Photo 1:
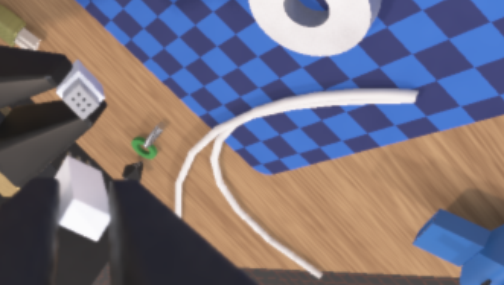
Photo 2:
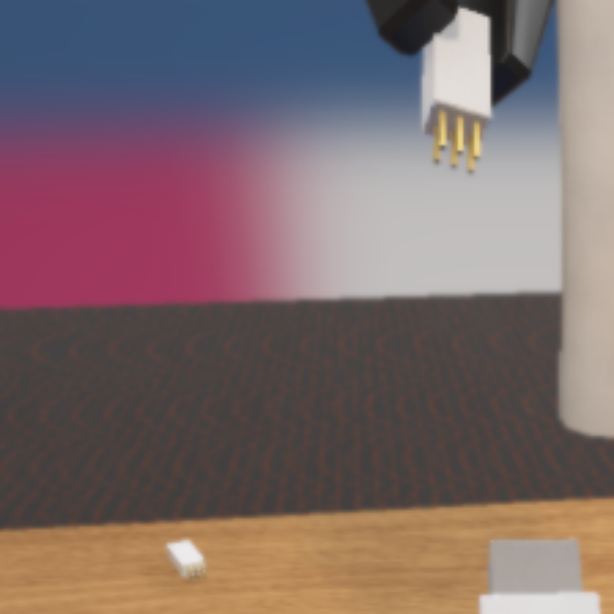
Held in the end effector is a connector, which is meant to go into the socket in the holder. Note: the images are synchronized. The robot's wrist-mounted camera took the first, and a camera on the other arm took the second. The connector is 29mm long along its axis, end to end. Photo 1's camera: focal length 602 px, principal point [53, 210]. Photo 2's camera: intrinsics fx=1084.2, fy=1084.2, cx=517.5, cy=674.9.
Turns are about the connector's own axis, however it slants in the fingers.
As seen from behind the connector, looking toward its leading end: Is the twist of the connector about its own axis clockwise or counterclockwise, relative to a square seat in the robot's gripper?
clockwise

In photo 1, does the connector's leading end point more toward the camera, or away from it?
away

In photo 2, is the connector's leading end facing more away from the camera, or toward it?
toward
